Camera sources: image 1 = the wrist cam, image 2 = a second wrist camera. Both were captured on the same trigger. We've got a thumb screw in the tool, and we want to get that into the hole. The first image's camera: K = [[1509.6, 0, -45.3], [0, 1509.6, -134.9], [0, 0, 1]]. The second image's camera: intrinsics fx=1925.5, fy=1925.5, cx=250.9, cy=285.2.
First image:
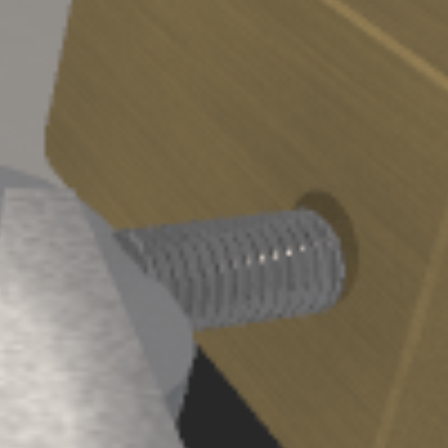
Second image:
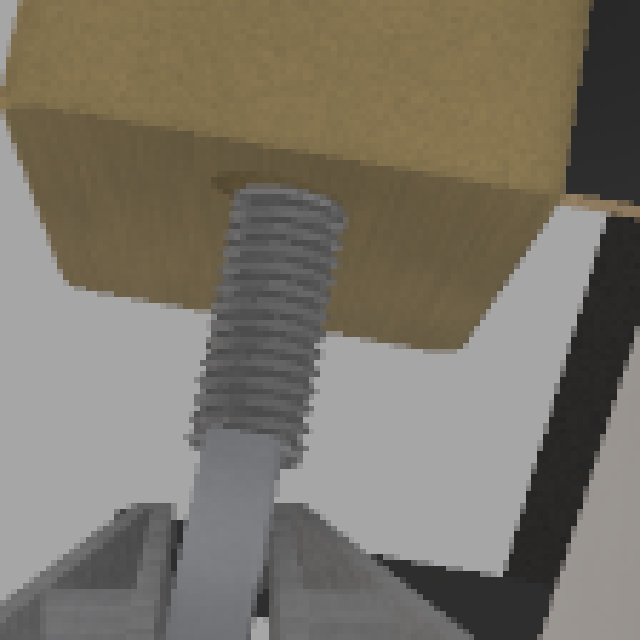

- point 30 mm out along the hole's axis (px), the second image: (212, 544)
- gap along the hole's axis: 1 mm
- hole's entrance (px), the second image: (275, 192)
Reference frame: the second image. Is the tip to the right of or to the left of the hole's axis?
right
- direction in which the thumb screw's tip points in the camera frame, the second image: [0.18, -0.95, 0.25]
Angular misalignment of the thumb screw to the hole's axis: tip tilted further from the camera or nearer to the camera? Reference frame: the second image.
further
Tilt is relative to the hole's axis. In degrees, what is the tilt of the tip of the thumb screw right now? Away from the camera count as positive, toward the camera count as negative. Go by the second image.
+2°
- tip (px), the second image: (290, 203)
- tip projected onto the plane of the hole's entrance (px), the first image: (318, 259)
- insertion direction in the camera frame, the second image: [0.17, -0.96, 0.22]
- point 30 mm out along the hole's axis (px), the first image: (47, 274)
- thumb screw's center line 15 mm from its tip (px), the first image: (184, 276)
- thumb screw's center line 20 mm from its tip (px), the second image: (248, 433)
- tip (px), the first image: (313, 260)
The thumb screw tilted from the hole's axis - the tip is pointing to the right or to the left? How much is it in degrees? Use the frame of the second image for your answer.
0°
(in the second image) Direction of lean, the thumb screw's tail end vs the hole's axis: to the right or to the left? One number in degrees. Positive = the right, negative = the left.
0
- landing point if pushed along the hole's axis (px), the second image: (291, 195)
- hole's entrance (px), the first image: (322, 246)
